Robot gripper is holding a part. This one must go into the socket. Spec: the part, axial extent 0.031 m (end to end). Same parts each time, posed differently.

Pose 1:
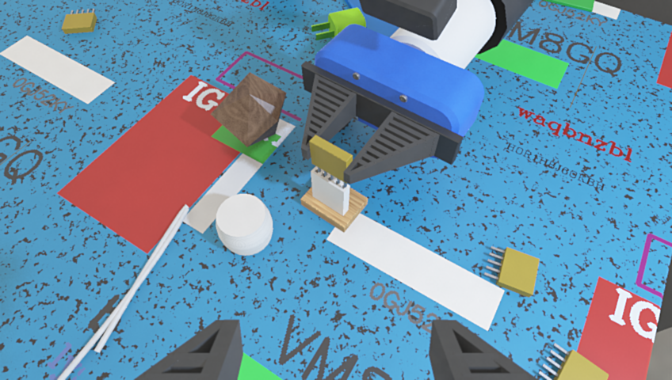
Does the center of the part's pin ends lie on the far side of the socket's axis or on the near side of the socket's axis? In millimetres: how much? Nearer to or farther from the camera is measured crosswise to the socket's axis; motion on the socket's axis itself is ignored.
near side, 2 mm

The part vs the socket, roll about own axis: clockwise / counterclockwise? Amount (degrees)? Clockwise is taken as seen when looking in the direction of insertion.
0°

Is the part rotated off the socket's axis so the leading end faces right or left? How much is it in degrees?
right, 2°

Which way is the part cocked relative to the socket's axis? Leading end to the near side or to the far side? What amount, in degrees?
near side, 2°

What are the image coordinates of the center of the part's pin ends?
x=332, y=178

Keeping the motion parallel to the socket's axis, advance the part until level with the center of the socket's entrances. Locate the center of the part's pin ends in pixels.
x=332, y=181

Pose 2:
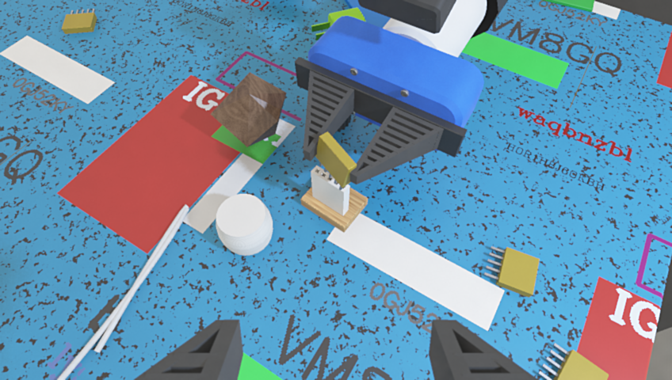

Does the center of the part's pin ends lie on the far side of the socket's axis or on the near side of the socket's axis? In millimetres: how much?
near side, 4 mm

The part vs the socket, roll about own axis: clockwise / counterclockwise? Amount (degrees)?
clockwise, 15°

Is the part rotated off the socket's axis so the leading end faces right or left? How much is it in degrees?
left, 8°

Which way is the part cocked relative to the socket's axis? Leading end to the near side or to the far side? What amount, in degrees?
far side, 4°

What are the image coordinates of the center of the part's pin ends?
x=330, y=177

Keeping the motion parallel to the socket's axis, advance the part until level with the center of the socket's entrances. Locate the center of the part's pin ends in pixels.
x=330, y=183
